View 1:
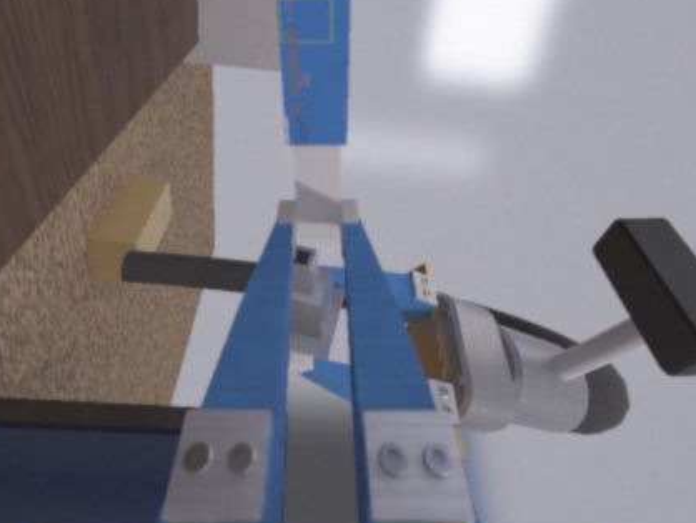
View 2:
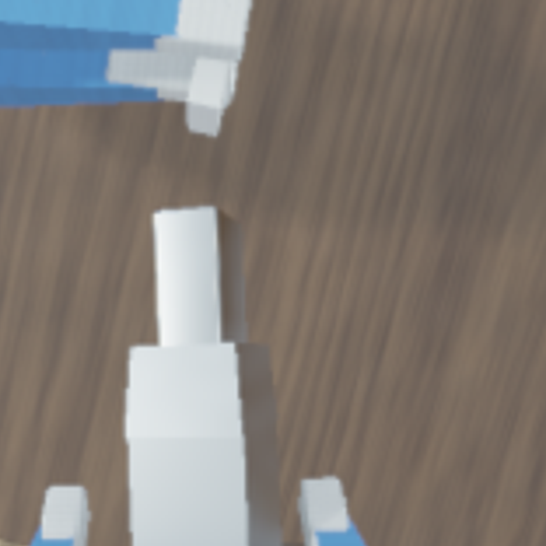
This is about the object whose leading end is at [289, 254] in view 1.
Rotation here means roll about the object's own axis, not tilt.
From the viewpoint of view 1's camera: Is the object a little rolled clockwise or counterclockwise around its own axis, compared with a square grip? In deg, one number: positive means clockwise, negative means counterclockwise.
+15
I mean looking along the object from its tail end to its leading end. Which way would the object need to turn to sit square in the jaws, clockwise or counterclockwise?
clockwise
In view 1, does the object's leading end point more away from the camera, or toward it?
toward
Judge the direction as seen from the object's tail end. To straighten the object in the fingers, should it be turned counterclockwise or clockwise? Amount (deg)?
clockwise, 15°
